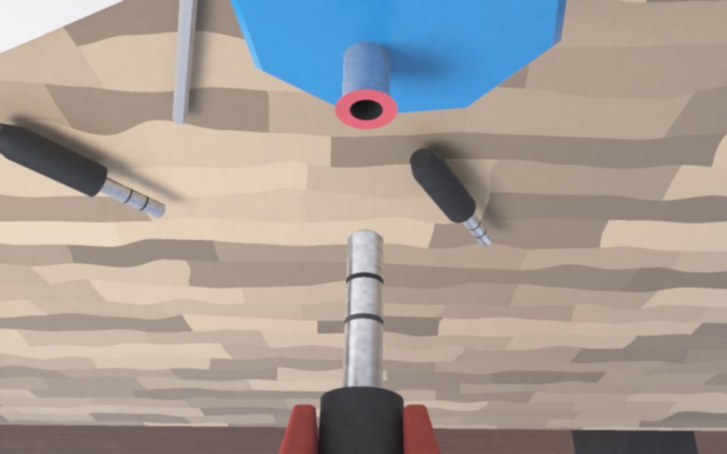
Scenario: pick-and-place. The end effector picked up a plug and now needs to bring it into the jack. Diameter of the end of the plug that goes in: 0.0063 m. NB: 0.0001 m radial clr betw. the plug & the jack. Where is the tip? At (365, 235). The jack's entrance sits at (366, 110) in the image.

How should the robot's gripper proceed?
Tilt the plug's back end 2 degrees to the far side, pivoting on its tip. Then guide it straight in.
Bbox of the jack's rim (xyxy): [349, 99, 382, 120]
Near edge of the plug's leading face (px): (365, 229)
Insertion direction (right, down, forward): [0.01, -0.87, 0.50]
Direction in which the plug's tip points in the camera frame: [0.02, -0.85, 0.53]
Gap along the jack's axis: 28.2 mm
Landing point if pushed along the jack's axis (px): (366, 110)
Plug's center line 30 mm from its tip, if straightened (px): (365, 403)
